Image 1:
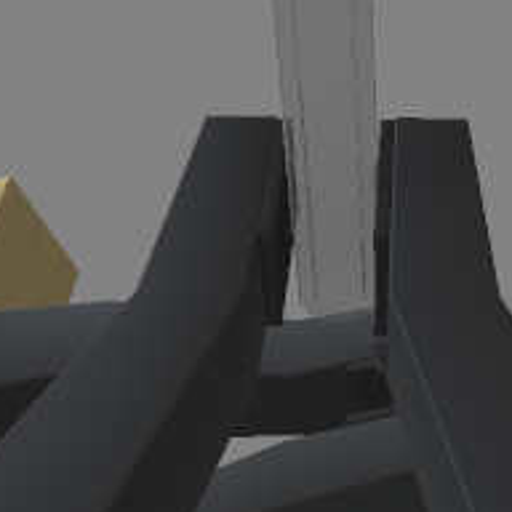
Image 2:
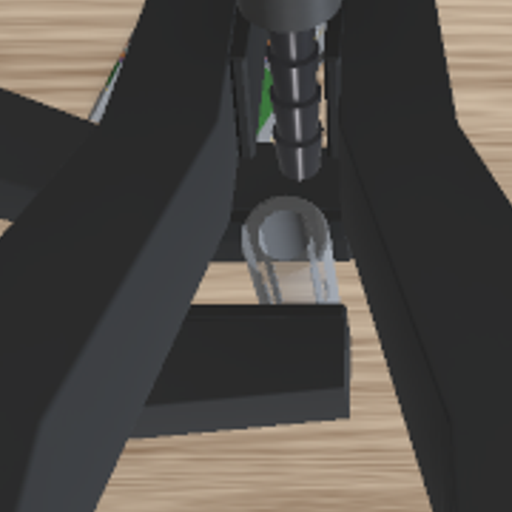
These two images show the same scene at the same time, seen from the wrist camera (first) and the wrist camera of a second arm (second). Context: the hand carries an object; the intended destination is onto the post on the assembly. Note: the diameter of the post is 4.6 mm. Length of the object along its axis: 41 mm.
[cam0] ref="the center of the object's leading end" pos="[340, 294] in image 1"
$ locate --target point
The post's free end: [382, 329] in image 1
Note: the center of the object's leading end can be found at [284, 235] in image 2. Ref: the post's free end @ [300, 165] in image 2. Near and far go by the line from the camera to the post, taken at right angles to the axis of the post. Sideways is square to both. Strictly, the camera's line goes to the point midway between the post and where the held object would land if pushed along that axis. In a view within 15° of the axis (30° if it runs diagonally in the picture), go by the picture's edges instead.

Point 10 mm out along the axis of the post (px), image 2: [304, 237]
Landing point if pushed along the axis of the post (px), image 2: [280, 179]
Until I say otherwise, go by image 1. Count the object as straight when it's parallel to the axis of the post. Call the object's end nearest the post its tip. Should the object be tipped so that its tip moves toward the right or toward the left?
Its tip should move toward the right.
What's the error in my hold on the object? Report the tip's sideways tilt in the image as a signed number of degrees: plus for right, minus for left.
-17°
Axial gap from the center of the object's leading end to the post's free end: 7.6 mm
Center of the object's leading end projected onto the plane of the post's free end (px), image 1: [366, 344]
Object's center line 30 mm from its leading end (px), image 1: [324, 35]
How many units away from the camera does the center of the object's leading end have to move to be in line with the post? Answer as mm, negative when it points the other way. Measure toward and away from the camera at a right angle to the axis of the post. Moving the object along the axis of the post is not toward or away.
0.9
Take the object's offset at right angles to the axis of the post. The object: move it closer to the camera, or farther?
Farther
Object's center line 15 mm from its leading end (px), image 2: [297, 291]
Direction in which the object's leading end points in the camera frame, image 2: [-0.02, -0.55, -0.83]
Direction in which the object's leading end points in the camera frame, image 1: [0.01, 0.81, 0.59]
